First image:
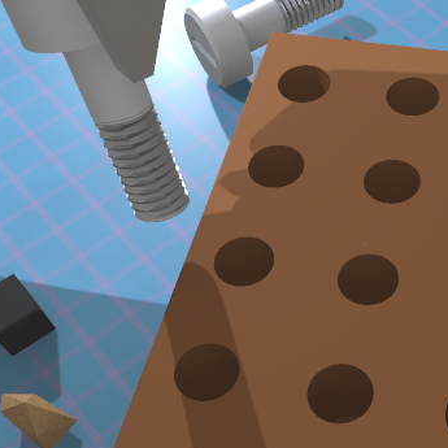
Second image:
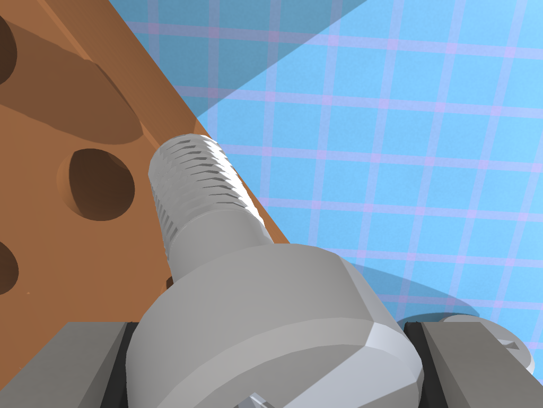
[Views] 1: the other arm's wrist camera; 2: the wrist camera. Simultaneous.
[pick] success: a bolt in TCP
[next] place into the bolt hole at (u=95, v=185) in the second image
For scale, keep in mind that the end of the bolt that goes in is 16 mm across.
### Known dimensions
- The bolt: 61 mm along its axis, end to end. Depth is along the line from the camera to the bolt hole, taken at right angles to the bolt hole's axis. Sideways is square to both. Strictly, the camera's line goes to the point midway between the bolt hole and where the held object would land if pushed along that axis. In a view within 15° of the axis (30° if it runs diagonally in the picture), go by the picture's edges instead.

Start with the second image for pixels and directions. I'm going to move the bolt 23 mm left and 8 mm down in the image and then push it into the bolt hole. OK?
Not yet. Swing the bolt's back end 18° left and 8° up in the image, pivoting on its tip. Then make that move, and slide it straight in.
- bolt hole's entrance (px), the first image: (244, 261)
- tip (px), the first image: (163, 207)
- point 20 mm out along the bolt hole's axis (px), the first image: (228, 214)
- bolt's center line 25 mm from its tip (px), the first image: (127, 122)
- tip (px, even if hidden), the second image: (188, 169)
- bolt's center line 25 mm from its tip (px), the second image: (215, 240)
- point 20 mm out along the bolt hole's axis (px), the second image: (60, 225)
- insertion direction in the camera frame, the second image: [0.00, -0.39, 0.92]
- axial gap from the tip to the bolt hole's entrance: 11 mm
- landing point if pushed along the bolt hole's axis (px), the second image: (196, 153)
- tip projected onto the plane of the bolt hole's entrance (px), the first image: (174, 232)
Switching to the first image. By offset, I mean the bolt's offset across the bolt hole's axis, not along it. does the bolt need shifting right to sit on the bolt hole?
yes
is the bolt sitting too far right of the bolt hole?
no
